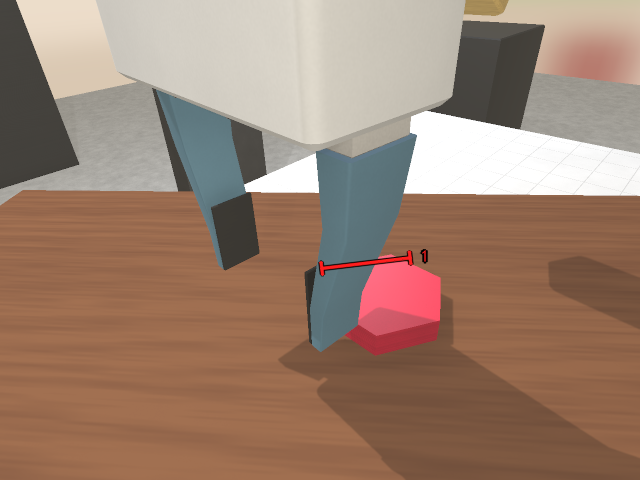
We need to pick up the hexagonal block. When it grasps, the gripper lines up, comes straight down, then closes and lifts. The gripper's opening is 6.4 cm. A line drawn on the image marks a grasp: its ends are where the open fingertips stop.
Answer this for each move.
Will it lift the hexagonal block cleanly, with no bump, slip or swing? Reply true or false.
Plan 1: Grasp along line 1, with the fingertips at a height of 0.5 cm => false
